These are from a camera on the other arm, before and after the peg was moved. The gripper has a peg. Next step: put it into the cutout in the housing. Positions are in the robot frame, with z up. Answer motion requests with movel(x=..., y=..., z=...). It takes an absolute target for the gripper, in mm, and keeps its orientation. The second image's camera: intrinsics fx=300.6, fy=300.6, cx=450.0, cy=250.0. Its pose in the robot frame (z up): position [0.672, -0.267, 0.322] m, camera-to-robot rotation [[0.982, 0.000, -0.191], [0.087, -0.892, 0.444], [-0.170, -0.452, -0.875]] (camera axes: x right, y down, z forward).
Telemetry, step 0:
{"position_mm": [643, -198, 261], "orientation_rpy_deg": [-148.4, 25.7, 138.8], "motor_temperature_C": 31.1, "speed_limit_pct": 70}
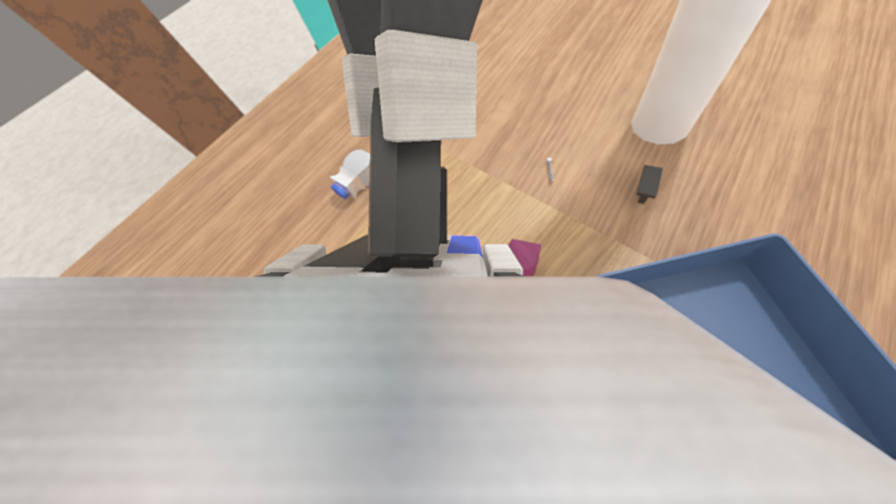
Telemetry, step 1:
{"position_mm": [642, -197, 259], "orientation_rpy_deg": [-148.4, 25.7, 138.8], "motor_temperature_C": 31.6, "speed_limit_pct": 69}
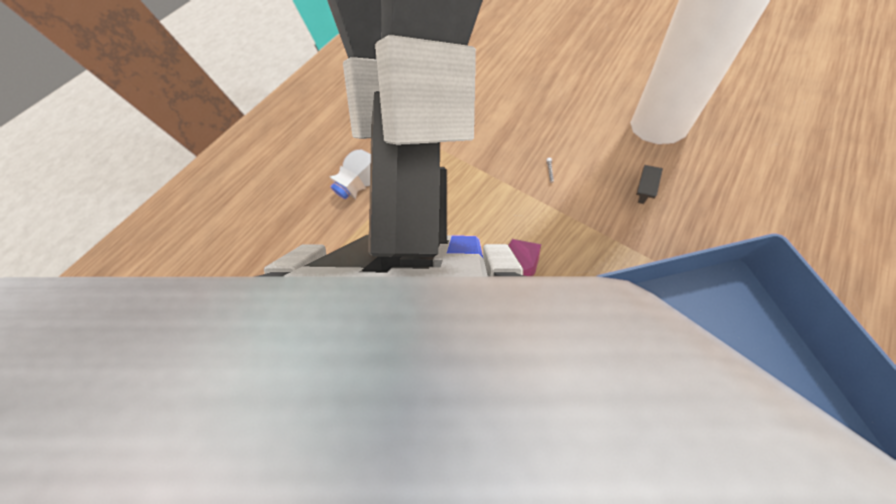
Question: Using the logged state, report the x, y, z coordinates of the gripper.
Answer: [642, -197, 259]
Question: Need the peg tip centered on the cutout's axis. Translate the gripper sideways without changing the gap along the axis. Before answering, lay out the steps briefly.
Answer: Now at [642, -197, 259]
Move by [1, -1, 1]
x: 642 + 1 = 643
y: -197 - 1 = -198
z: 259 + 1 = 260
Final answer: movel(x=643, y=-198, z=260)
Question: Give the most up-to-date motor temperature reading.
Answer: 31.6 C
